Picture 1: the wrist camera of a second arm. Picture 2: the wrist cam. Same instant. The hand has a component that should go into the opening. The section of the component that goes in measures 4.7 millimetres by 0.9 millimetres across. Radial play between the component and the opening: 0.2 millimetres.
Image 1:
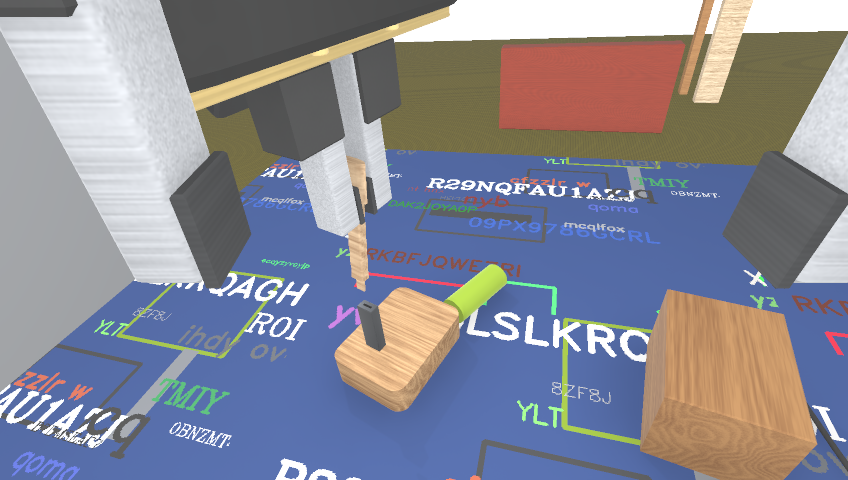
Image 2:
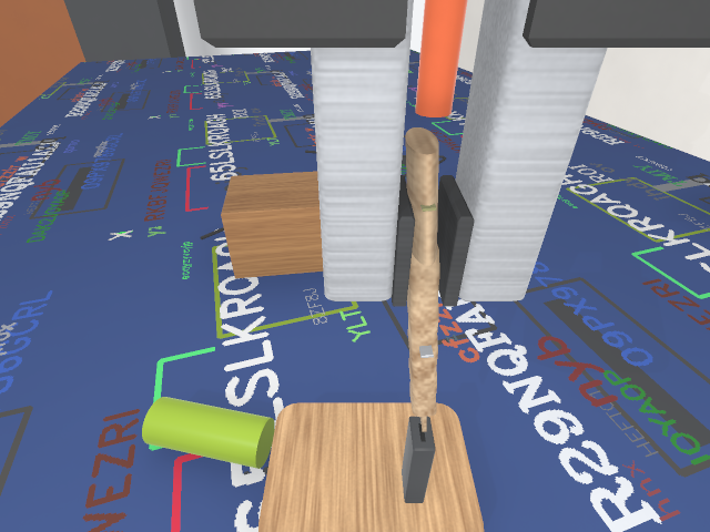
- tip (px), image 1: [361, 289]
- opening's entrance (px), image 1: [367, 305]
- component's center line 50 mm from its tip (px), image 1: [354, 198]
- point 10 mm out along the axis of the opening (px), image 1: [364, 291]
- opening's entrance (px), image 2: [422, 432]
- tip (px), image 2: [422, 423]
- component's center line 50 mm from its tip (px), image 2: [422, 241]
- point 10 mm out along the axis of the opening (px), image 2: [426, 409]
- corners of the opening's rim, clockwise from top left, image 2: [418, 423], [423, 423], [425, 441], [421, 441]
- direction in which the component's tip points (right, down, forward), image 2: [0.10, 0.84, 0.54]
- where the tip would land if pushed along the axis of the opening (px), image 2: [419, 443]
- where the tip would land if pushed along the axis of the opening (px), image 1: [364, 302]

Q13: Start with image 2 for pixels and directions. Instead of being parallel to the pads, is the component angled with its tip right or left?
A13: right

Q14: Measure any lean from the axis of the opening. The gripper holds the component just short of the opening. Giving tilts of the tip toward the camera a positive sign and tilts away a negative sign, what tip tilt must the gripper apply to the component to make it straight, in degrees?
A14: -1.8°

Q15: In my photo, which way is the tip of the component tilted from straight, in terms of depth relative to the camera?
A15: Toward the camera

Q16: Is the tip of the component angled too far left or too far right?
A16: Too far right

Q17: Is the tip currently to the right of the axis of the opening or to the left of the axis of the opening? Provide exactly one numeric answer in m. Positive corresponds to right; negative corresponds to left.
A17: -0.0002

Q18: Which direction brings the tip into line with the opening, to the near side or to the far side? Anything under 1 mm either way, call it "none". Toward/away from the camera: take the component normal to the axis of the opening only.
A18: far side

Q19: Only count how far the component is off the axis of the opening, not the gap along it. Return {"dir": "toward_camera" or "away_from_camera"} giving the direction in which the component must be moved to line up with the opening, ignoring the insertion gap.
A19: {"dir": "away_from_camera"}

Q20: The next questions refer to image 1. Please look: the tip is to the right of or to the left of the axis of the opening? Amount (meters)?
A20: left, 0.0011 m
